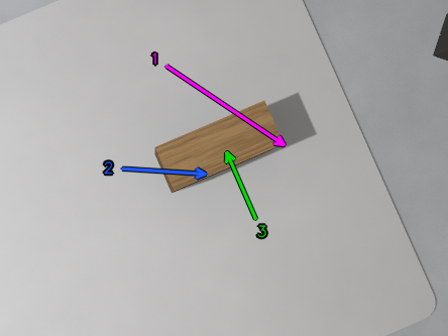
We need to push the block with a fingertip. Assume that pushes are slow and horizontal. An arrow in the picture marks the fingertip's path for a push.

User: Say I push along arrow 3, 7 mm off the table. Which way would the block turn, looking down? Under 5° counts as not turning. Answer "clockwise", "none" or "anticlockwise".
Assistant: anticlockwise
